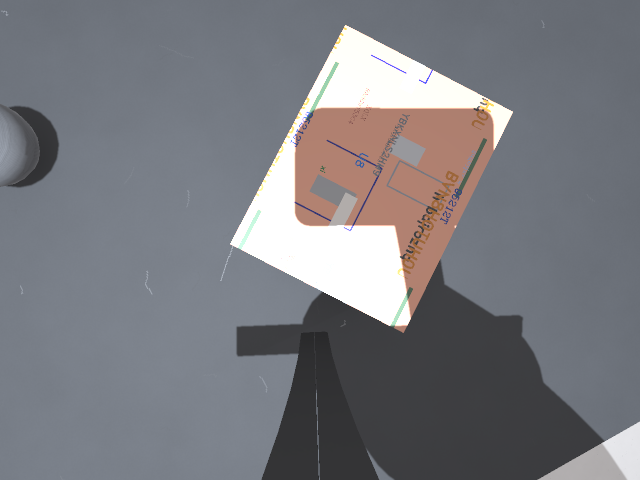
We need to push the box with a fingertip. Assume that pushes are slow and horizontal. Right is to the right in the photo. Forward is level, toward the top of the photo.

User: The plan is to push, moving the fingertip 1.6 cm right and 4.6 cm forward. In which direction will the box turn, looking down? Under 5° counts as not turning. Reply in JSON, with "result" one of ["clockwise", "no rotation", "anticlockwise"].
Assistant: {"result": "no rotation"}

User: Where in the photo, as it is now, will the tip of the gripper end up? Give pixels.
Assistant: (362, 203)
